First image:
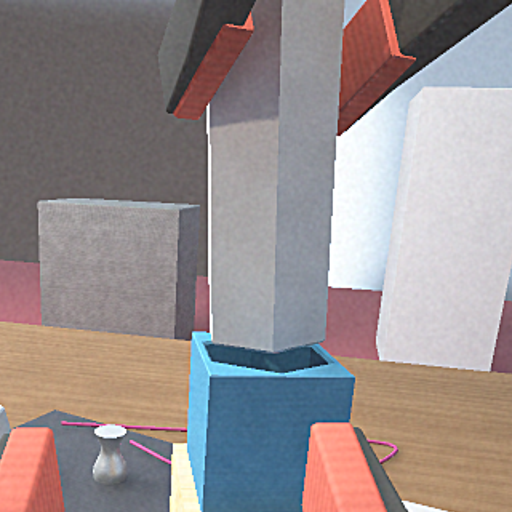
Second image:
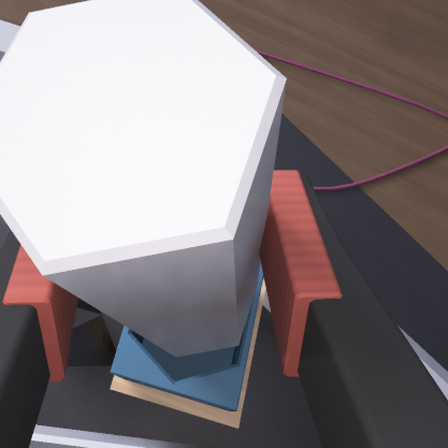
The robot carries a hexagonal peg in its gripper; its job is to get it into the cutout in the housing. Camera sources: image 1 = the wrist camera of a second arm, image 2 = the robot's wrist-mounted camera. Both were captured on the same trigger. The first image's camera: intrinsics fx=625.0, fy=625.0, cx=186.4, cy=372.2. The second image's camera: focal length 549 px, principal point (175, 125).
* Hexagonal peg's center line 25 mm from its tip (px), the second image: (192, 282)
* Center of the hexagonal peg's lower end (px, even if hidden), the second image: (197, 296)
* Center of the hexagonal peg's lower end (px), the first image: (264, 335)
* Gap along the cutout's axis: 4 mm
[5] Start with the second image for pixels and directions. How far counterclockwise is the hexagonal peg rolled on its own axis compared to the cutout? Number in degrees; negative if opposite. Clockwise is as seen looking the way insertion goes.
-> -5
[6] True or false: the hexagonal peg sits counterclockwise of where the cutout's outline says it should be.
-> False.
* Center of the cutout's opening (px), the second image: (191, 315)
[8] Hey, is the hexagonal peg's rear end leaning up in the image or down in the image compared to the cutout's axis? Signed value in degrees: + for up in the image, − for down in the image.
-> -1
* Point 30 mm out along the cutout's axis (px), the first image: (273, 260)
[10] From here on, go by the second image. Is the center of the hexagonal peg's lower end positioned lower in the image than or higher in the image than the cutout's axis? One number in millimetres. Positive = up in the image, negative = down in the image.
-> 6
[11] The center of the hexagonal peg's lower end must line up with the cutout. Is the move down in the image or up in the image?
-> Down
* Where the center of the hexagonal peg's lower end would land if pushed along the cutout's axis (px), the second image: (197, 298)
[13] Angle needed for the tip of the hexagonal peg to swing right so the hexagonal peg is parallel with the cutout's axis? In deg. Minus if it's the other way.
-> -4
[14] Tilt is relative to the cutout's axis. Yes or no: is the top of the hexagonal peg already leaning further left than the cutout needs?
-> yes
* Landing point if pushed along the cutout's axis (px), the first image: (263, 346)
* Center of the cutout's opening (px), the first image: (265, 351)
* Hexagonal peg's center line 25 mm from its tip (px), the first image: (266, 261)
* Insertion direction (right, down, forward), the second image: [0.03, 0.46, 0.89]
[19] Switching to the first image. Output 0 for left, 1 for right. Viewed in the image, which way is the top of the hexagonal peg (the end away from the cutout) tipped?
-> 0
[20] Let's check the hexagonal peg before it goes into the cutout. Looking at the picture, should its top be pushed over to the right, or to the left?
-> Right
